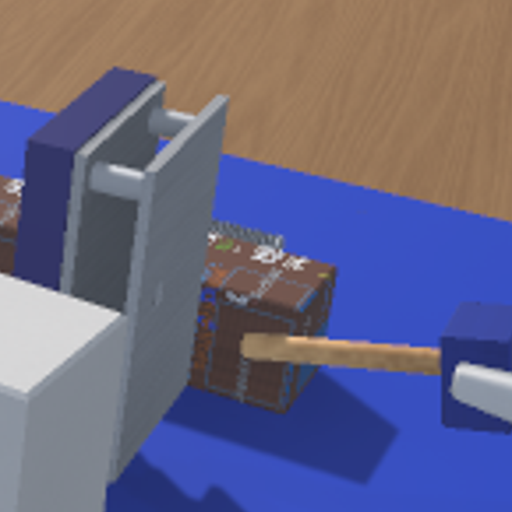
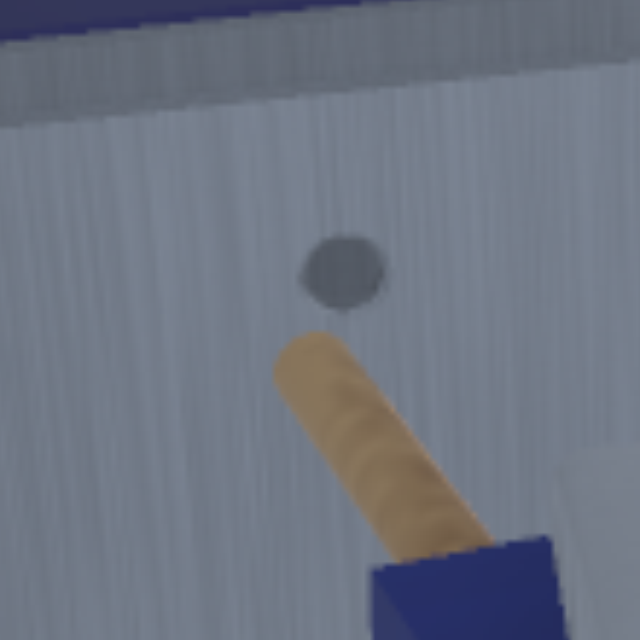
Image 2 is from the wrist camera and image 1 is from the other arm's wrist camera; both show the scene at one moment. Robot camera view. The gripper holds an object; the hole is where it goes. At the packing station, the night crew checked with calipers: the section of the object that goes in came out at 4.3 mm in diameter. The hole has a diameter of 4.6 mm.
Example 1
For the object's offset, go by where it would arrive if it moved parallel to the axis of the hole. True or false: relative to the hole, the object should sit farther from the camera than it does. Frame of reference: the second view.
True
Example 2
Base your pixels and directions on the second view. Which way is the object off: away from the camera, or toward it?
toward
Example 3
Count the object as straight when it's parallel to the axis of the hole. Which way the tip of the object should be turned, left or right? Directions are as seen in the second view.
It should be turned to the right.
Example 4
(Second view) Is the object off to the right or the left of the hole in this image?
The left
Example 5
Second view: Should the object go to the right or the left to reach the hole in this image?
The right
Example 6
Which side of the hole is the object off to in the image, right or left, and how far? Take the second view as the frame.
Left, 2.9 mm
